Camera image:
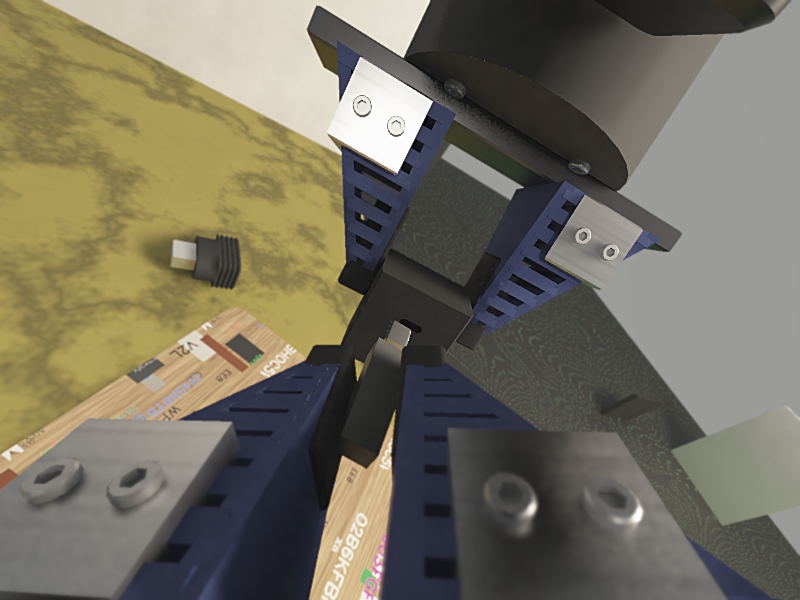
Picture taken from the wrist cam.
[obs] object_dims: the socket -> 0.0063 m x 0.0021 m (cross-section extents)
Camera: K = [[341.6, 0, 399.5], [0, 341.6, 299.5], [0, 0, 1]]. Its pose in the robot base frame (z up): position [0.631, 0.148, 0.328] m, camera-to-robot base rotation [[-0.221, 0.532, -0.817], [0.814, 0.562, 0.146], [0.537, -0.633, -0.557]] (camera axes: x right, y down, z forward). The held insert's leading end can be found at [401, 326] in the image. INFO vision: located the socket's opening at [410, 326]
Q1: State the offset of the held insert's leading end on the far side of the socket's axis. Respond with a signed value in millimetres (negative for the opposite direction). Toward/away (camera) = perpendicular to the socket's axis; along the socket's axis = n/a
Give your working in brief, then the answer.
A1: Leading end at [401, 326], socket at [410, 326]
Gap along the axis ≈ 2.5 mm
Pushed straight in, it lands at [402, 321]
Its miss has a component of 3.2 px to the near side
Scale that way ≈ 3.41 px/mm
Offset = 3.2 / 3.41 = 0.9 mm
So: -0.9
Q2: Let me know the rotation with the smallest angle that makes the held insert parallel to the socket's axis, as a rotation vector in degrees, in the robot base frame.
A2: [0, -9, 4]
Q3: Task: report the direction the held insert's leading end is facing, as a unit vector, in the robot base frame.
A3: [-1.00, 0.02, -0.05]
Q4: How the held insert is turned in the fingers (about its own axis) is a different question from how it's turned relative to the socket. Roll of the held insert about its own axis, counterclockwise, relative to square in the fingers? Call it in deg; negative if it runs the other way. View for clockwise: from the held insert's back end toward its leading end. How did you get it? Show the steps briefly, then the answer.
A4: Across its leading end, its midline runs from [392, 321] to [410, 332]
Square in the fingers, that would run from [390, 325] to [412, 327]
So it's rolled about 31° clockwise
So: -31
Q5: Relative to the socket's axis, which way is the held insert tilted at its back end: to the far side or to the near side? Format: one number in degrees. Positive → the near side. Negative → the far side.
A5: -6
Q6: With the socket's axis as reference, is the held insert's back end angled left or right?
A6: Left
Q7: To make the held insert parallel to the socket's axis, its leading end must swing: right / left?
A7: Left
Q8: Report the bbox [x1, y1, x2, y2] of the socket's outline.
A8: [399, 318, 421, 333]
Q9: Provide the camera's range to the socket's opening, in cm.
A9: 8.8 cm
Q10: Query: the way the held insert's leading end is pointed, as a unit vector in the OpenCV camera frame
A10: [0.21, -0.49, 0.85]
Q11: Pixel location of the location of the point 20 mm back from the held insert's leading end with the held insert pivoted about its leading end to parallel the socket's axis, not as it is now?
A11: [395, 376]
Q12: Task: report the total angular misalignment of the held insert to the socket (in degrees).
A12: 10 deg
